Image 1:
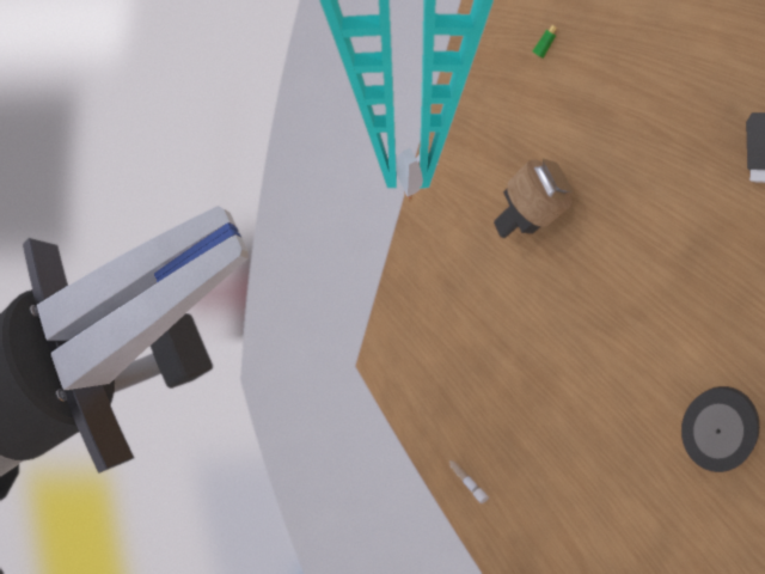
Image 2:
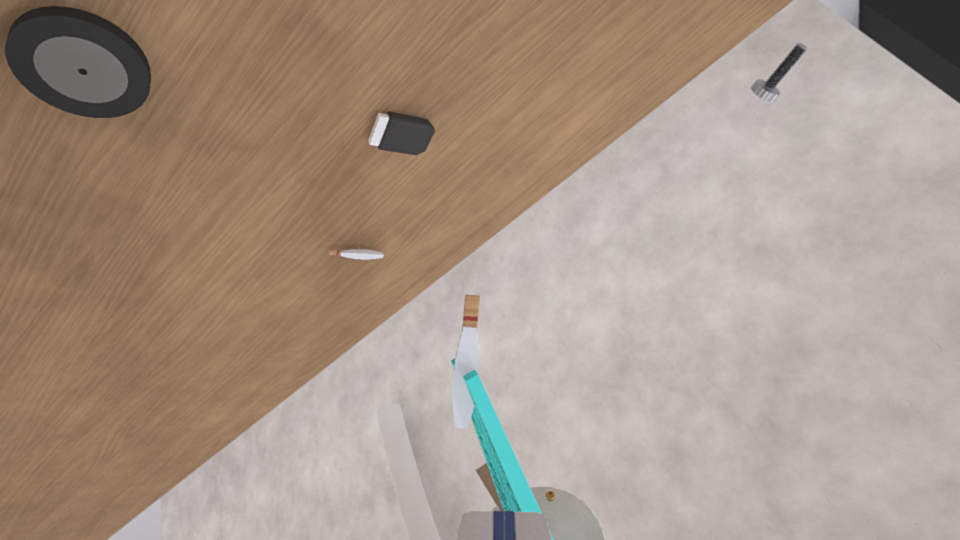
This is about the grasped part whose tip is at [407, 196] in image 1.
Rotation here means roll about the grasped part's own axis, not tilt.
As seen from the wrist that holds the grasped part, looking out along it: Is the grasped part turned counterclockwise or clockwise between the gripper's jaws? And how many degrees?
26° counterclockwise
